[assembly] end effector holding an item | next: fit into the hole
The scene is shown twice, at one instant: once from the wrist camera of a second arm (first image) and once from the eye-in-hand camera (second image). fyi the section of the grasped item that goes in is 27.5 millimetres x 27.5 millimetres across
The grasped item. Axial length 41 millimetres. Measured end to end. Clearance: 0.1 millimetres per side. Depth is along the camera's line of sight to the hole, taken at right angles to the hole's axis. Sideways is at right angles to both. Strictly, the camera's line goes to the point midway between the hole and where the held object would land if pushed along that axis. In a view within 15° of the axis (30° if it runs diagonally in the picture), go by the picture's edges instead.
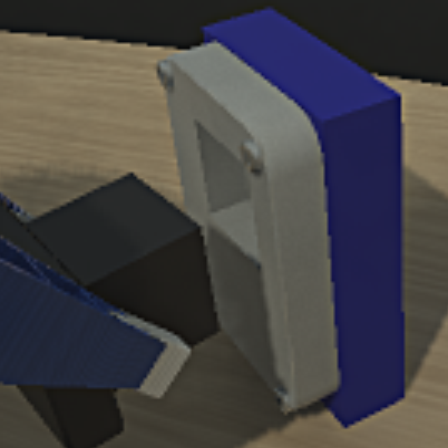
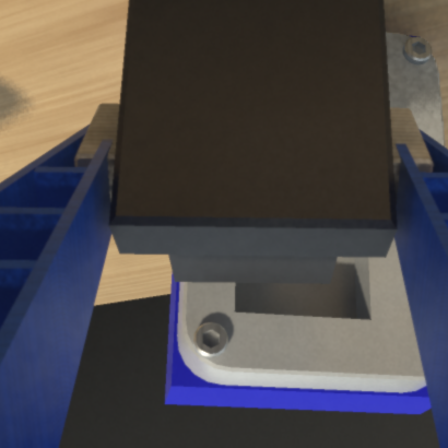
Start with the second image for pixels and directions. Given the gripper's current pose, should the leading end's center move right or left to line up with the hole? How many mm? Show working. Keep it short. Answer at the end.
Leading end at x=253, y=211, hole at x=303, y=250
Gap along the axis ≈ 18.8 mm
Pushed straight in, it lands at x=238, y=247
Its miss has a component of 58.6 px left
Scale that way ≈ 4.9 px/mm
Offset = 58.6 / 4.9 = 12.0 mm
So: right, 12.0 mm

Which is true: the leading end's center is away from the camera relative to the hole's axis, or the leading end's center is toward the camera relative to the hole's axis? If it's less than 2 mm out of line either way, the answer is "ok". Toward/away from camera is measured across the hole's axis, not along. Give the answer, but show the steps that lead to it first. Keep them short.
The second image: leading end at x=253, y=211, hole at x=303, y=250
The first image: leading end at x=175, y=251, hole at x=227, y=193
Let g be the gap along the axis, d the offset away from the second image's camera, and s the offset to the right in the second image
s ≈ -12.0 mm
In the second image it looks 1.5 mm out along the axis: 0.41 g + 0.91 d + 0.07 s = 1.5
In the first image it looks 14.6 mm out along the axis: 0.95 g + 0.26 d + 0.15 s = 14.6
Solving: g = 18.9 mm, d = -5.9 mm
So: toward

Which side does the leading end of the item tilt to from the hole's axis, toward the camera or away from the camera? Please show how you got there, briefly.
Leading end at x=253, y=211
30 mm back along its center line: x=254, y=134
If it were straight, that would be at x=284, y=135
The difference has a component of 11.6 px toward the camera
At about 5.69 px/mm, that's 11.6 / 5.69 = 2.0 mm
Its rear end leans asin(2.0 / 30) = 4° that way, so its leading end points away from the camera
So: away

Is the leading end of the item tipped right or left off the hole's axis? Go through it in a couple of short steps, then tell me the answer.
Leading end at x=253, y=211
30 mm back along its center line: x=254, y=134
If it were straight, that would be at x=284, y=135
The difference has a component of 27.1 px left
At about 6.52 px/mm, that's 27.1 / 6.52 = 4.2 mm
Its rear end leans asin(4.2 / 30) = 8° that way, so its leading end points right
So: right
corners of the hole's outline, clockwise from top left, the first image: x=194, y=117, x=248, y=169, x=261, y=272, x=209, y=214
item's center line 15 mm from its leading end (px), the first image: x=114, y=282
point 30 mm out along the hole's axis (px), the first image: x=105, y=240
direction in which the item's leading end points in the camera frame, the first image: [0.73, -0.45, 0.51]
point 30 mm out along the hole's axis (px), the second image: x=339, y=190
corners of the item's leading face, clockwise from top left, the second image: x=182, y=143, x=326, y=146, x=330, y=283, x=174, y=281
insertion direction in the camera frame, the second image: [-0.17, 0.41, 0.89]
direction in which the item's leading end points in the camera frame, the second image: [-0.02, 0.42, 0.91]
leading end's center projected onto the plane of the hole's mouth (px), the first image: x=253, y=220
